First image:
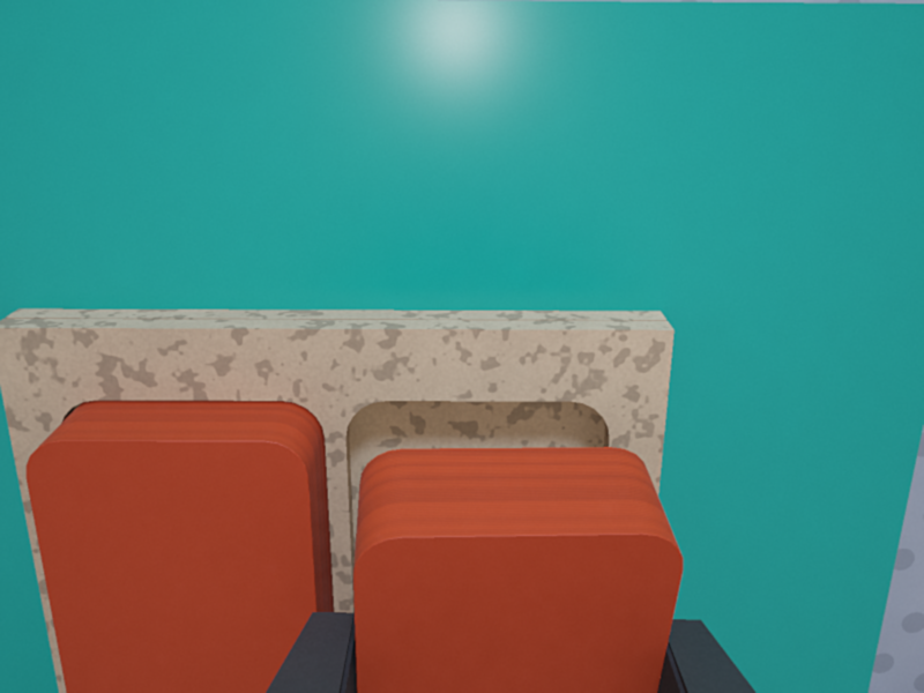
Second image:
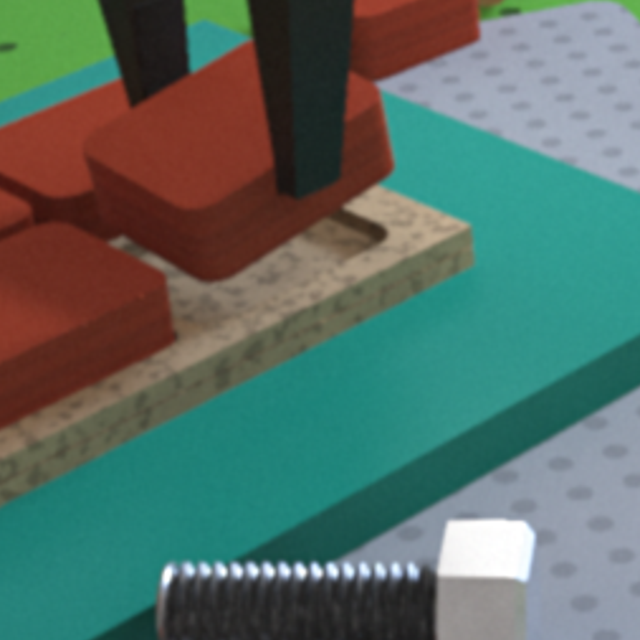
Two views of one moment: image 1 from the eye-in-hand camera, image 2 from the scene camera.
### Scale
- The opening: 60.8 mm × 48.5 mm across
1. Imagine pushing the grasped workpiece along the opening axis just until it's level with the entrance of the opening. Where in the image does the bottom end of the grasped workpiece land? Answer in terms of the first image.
[494, 536]
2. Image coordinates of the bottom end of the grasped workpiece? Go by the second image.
[248, 191]
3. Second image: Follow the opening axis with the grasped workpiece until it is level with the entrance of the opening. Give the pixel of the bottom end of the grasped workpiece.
[255, 250]
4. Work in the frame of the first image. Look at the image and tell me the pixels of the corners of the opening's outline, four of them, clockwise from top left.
[344, 400], [612, 401], [592, 673], [356, 673]
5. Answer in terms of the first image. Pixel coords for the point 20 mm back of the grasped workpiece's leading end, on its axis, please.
[510, 679]
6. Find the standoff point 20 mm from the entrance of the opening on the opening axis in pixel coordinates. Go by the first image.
[478, 610]
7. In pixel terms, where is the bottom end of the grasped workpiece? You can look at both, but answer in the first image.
[497, 586]
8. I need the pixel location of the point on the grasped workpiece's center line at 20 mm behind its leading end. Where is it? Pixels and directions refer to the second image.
[231, 121]
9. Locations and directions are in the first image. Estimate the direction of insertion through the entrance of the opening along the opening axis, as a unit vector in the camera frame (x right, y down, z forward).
[-0.01, -0.34, 0.94]
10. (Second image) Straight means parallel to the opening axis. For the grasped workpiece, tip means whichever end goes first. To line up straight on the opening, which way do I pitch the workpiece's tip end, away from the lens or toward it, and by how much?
Toward the lens, 8°
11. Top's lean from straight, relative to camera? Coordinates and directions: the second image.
8° toward the camera.
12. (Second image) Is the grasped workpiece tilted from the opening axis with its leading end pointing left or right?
right
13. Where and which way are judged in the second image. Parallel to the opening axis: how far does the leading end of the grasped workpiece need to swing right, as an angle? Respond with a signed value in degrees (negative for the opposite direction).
-5
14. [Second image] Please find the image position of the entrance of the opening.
[240, 249]
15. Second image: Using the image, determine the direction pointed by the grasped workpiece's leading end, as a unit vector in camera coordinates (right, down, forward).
[0.13, 0.76, 0.63]
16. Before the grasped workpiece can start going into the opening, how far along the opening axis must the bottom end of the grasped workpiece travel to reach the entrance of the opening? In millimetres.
16 mm
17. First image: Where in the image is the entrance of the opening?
[476, 545]
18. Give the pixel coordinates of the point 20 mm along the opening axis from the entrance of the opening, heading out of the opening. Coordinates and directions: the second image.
[231, 174]
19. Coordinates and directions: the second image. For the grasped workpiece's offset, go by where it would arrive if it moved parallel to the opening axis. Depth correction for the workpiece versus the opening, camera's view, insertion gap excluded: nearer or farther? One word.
farther
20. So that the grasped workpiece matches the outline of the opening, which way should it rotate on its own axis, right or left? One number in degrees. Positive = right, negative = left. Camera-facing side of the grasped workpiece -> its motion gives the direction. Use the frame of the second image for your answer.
1
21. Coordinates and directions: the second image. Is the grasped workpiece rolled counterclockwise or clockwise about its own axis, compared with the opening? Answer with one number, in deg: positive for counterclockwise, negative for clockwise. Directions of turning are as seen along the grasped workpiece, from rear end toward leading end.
-1
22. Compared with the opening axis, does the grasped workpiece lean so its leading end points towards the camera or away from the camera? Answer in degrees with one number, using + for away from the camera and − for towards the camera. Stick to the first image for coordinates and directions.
-9
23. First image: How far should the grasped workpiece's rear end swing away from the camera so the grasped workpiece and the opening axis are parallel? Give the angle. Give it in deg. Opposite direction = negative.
-9
